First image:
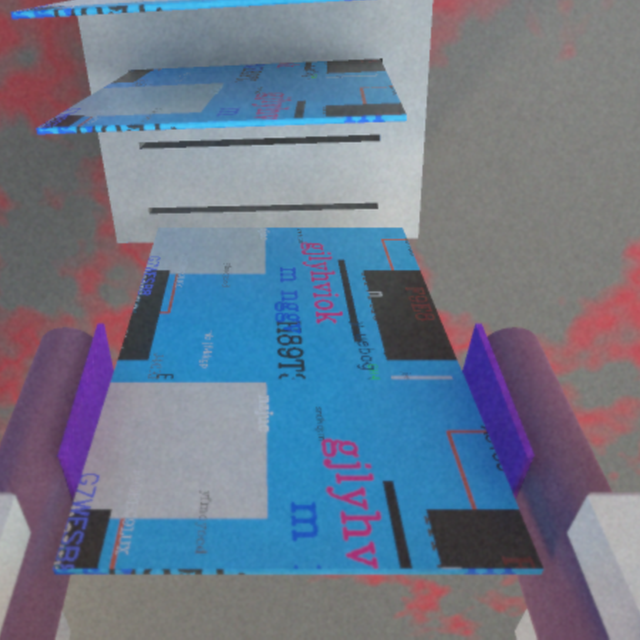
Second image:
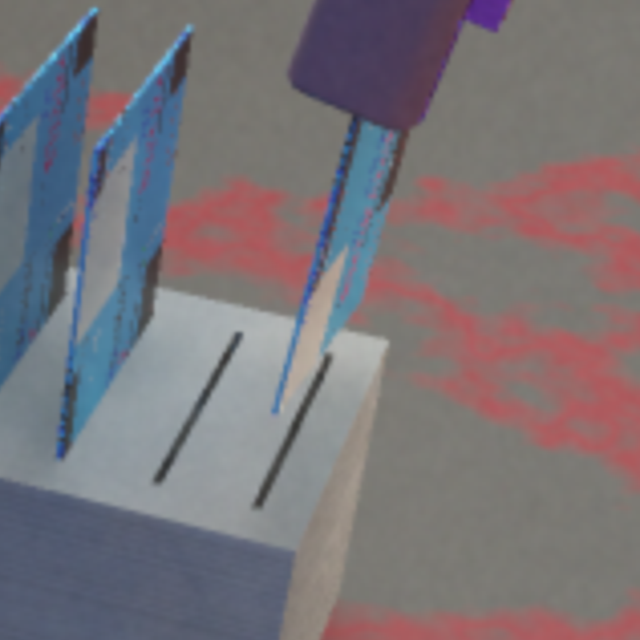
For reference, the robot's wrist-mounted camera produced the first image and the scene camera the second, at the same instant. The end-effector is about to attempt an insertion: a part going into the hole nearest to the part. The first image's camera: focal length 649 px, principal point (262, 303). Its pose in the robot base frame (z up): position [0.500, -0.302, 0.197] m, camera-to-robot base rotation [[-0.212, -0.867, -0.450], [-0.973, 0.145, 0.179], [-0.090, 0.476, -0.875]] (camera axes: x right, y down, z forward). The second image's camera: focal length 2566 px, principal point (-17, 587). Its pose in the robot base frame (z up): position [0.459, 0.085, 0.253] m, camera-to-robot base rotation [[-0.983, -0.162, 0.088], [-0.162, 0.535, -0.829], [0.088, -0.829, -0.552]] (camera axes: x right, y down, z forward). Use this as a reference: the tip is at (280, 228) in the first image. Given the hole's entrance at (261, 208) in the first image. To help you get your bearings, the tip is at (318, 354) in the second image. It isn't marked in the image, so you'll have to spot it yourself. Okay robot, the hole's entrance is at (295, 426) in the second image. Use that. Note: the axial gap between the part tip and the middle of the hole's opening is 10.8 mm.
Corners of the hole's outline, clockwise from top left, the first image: (151, 207), (374, 202), (374, 208), (152, 213)
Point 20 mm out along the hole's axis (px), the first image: (252, 241)
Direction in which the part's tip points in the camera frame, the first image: [0.00, -0.54, 0.84]
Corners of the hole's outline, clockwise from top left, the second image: (325, 354), (334, 356), (262, 507), (252, 504)
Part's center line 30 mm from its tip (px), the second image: (367, 180)
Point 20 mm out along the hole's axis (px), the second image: (315, 315)
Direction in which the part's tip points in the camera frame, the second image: [-0.18, 0.85, 0.50]
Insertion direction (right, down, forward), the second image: [-0.09, 0.83, 0.55]
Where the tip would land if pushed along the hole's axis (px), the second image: (308, 413)
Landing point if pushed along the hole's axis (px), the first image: (283, 211)

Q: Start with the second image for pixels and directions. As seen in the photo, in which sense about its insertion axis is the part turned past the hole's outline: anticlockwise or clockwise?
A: clockwise

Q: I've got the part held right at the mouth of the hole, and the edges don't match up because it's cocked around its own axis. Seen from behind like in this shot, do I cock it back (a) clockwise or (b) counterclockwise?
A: b

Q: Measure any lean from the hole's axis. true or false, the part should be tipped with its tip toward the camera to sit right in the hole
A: false

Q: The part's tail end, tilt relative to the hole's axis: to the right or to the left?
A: Right

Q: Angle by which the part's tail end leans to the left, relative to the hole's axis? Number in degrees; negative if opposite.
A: -5

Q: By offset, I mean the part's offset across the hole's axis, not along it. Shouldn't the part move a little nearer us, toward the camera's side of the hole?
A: Yes

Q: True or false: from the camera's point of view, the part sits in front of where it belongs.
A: False
